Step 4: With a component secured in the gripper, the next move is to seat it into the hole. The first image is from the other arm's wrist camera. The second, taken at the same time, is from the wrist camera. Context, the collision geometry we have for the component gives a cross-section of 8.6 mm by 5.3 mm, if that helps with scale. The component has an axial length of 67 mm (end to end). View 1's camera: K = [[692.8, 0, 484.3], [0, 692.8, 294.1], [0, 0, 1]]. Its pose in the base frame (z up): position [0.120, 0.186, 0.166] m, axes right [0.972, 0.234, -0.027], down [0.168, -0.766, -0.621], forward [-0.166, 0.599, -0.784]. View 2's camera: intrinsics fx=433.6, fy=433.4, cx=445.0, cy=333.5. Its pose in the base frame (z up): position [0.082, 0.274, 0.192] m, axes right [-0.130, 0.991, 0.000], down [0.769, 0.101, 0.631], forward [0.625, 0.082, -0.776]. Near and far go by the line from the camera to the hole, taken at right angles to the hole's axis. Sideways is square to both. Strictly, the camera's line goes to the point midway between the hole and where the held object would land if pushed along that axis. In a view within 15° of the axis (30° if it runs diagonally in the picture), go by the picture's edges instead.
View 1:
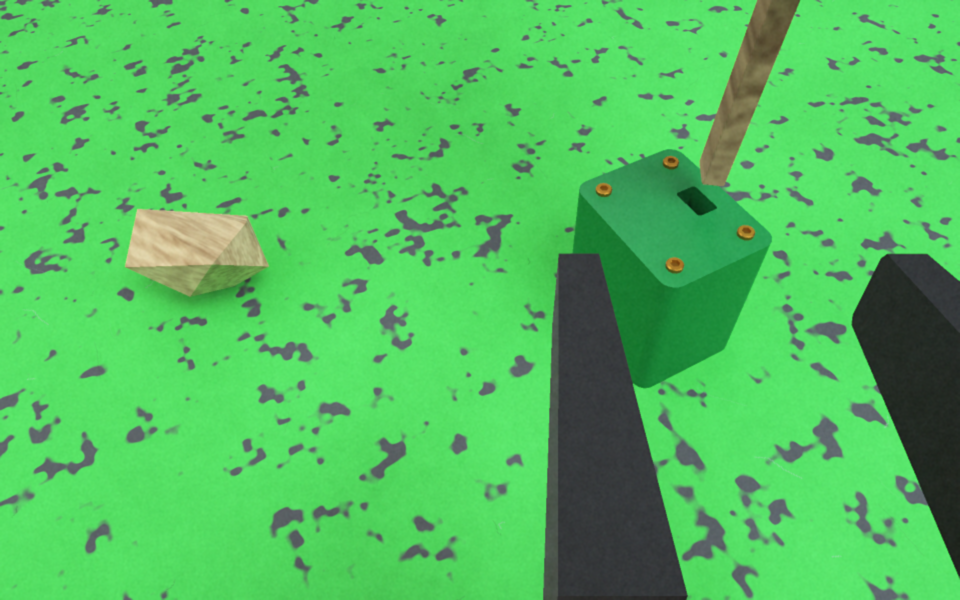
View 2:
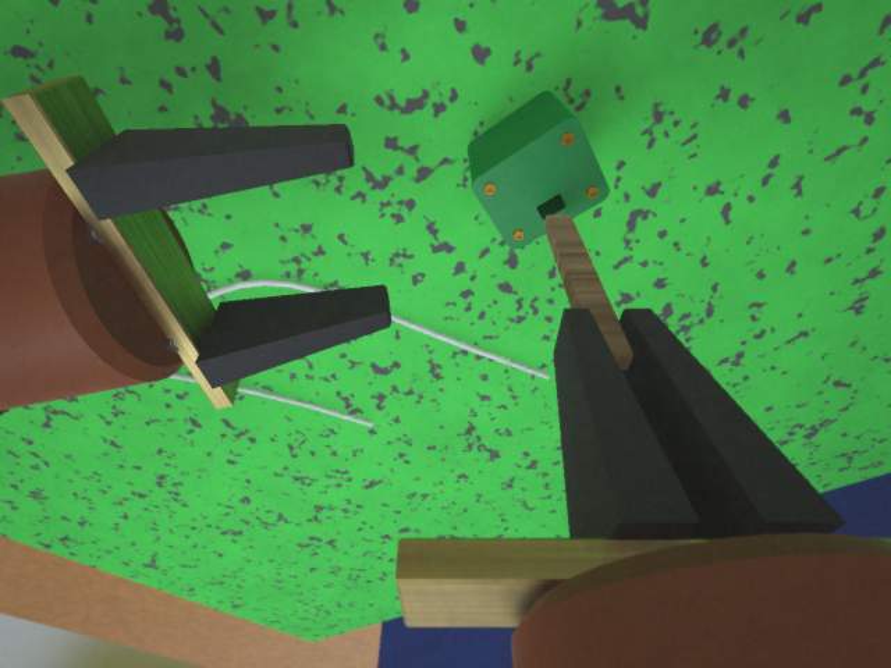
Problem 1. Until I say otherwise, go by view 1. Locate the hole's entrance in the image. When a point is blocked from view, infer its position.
[696, 200]
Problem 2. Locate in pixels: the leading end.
[711, 174]
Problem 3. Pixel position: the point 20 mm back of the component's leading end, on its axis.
[737, 104]
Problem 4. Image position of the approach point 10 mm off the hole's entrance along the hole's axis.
[705, 170]
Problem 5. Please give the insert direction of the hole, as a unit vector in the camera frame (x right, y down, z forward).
[0.03, 0.62, 0.78]
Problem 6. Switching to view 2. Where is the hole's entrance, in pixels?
[551, 207]
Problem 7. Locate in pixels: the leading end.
[557, 221]
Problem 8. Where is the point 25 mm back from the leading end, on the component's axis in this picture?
[573, 262]
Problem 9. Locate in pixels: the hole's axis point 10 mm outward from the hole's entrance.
[557, 219]
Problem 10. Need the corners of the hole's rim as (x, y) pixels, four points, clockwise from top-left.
[535, 207], [559, 193], [567, 206], [543, 220]
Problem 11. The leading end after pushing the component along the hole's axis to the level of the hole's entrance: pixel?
[552, 212]
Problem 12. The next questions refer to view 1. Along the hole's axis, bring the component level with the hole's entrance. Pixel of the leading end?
[703, 198]
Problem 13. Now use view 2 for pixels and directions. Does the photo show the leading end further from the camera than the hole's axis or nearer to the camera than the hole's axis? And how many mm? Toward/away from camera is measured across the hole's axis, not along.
further, 1.9 mm
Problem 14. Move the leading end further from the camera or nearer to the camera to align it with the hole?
nearer
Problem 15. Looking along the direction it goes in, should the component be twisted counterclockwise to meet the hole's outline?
Yes.
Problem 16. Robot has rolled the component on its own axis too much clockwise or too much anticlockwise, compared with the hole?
clockwise
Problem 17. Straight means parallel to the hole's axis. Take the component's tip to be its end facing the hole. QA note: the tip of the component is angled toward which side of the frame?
Right
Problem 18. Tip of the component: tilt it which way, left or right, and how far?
2° to the left
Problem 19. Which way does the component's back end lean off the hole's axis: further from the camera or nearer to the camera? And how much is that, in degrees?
further, 3°
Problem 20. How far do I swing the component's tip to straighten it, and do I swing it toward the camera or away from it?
3°, away from the camera
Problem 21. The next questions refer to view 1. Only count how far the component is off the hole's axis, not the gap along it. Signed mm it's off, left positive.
-1.5 mm
